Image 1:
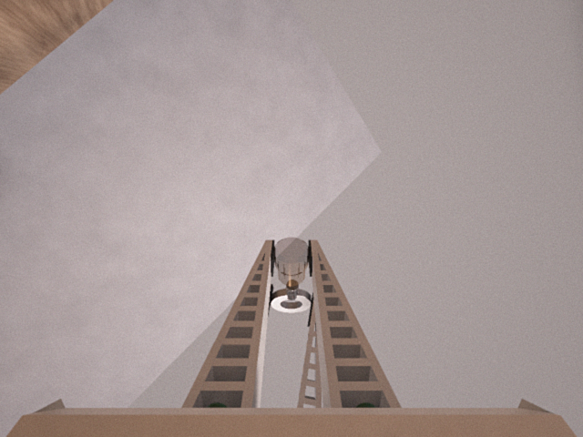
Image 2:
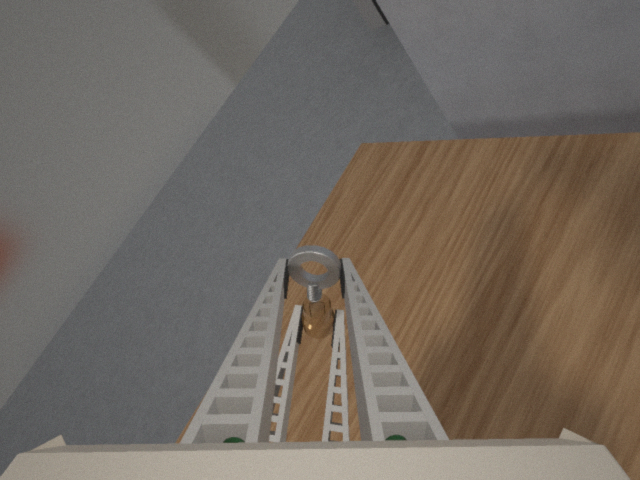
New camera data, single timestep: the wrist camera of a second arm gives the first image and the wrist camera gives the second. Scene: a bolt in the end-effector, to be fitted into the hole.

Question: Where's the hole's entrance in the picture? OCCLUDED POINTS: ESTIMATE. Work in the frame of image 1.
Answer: (291, 274)
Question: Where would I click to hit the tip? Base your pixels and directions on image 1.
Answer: (292, 284)
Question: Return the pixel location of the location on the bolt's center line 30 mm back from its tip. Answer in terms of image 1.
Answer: (290, 306)
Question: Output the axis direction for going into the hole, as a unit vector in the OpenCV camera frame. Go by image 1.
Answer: [0.00, -0.73, -0.69]
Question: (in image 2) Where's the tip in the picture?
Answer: (314, 296)
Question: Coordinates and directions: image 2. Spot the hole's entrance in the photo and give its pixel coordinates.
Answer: (316, 304)
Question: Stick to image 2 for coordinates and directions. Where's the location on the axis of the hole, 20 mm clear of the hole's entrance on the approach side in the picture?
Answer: (314, 283)
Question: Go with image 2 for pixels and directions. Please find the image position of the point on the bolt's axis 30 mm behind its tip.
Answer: (314, 256)
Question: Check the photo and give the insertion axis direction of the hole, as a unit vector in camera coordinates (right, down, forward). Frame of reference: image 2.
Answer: [0.05, 0.66, 0.75]
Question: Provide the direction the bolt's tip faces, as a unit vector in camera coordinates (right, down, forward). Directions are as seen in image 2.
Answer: [-0.01, 0.75, 0.67]
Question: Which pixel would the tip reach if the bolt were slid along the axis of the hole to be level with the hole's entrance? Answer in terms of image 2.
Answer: (315, 305)
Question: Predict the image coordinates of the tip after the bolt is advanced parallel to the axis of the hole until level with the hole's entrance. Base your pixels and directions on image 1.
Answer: (292, 275)
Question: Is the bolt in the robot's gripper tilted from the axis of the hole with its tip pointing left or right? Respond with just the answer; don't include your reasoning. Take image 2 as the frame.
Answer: left
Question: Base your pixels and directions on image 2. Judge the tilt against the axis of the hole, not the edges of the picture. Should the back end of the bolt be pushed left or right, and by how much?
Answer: Left, 4°
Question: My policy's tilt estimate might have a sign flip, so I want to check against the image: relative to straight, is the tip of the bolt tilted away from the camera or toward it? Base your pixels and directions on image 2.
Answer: The tip is tilted toward the camera.
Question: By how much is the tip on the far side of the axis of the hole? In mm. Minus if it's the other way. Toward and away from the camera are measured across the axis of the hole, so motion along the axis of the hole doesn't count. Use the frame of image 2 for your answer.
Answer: 0
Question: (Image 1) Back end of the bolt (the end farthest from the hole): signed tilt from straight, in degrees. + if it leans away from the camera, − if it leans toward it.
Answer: 7°
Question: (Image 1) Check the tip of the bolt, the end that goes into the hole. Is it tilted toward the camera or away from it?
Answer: Toward the camera
